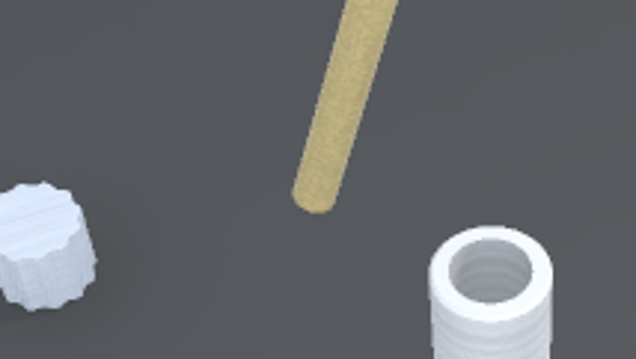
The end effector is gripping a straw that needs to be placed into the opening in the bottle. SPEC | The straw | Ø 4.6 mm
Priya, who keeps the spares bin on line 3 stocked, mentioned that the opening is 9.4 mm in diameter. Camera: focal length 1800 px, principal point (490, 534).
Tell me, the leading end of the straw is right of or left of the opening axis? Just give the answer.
Left
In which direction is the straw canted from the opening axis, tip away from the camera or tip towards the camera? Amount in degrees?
Away, 2.0 deg
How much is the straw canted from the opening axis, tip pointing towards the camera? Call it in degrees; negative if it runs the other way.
-2.0
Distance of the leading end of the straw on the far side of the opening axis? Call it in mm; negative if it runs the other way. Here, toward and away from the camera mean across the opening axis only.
3.7
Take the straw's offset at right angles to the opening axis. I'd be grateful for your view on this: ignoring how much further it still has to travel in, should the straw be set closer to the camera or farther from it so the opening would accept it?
closer
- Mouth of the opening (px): (490, 270)
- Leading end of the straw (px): (313, 195)
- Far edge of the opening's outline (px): (487, 238)
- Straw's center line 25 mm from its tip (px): (364, 25)
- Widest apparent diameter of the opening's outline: 84 px
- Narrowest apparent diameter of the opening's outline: 65 px
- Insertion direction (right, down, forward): [0.01, 0.53, 0.85]
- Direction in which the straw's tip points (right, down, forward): [-0.27, 0.50, 0.82]
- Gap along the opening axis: 10.0 mm
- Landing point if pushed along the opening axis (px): (322, 257)
